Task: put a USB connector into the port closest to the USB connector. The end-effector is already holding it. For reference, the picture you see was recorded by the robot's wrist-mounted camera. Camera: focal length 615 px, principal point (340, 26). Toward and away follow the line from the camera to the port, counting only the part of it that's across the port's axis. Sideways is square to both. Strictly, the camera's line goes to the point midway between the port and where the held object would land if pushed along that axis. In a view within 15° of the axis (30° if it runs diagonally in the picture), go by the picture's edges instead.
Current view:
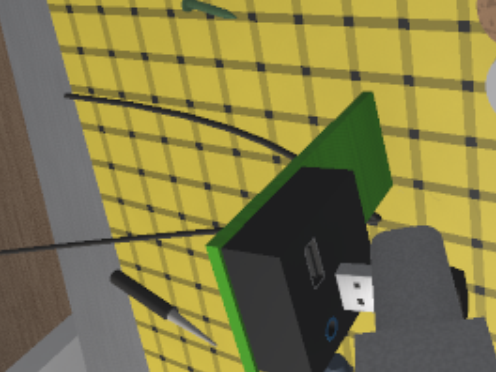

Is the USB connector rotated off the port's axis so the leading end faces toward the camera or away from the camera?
toward
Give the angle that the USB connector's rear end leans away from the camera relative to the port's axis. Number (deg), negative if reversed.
6
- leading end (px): (341, 286)
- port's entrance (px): (314, 263)
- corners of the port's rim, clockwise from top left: (314, 238), (324, 276), (315, 288), (304, 250)
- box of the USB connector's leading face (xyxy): [334, 262, 348, 310]
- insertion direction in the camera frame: [-0.86, 0.06, 0.50]
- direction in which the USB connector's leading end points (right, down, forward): [-0.92, 0.09, 0.38]
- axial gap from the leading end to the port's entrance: 8.7 mm
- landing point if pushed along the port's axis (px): (314, 281)
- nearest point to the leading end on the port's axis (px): (341, 267)
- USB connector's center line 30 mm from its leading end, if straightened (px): (446, 304)
